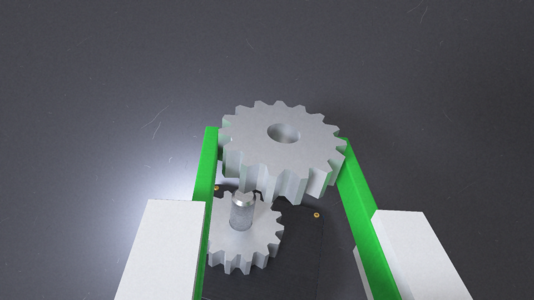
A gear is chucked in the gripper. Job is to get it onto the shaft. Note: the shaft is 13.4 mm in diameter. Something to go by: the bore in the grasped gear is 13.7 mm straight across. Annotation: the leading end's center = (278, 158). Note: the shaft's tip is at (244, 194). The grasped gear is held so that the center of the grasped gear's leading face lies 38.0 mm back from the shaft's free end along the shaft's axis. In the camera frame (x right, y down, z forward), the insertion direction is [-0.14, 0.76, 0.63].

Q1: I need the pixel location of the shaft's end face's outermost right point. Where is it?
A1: (253, 196)

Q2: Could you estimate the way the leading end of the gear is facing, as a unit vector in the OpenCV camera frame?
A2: [-0.14, 0.76, 0.63]

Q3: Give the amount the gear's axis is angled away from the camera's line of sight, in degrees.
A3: 50

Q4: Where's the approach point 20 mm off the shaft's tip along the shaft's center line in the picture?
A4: (247, 167)

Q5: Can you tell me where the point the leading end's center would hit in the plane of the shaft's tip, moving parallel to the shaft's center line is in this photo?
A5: (266, 214)

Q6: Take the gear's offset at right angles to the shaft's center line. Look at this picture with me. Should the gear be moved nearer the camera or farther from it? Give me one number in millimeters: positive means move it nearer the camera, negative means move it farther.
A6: -11 mm

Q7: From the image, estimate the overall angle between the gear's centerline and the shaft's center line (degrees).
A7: 0
